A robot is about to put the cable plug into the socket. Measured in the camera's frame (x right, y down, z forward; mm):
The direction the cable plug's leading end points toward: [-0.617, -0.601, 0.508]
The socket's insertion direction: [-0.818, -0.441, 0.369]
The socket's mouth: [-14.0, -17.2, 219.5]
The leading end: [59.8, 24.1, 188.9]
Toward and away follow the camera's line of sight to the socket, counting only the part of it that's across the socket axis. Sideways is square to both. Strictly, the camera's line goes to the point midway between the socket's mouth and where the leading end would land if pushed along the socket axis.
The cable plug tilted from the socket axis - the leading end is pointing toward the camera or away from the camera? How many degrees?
10 deg away
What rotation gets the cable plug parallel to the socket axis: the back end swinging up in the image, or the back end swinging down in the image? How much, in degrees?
13 deg up
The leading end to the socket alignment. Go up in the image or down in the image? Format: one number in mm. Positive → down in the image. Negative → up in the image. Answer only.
-1.5
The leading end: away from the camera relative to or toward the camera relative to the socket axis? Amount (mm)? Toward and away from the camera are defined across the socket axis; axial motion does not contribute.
2.6 mm away
